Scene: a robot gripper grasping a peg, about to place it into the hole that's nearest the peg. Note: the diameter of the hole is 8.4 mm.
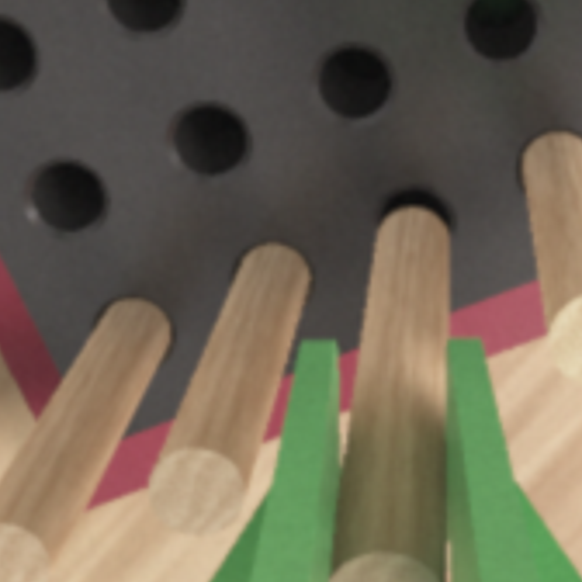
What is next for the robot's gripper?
It's lined up and straight, so push it straight in.
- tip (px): [413, 242]
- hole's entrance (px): [414, 225]
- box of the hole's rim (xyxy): [378, 191, 450, 259]
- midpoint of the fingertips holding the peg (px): [392, 422]
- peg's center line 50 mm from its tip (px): [398, 430]
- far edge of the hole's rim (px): [411, 259]
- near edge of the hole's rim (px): [418, 191]
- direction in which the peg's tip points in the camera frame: [-0.03, -0.27, 0.96]
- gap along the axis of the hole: 6.8 mm
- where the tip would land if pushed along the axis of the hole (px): [414, 225]
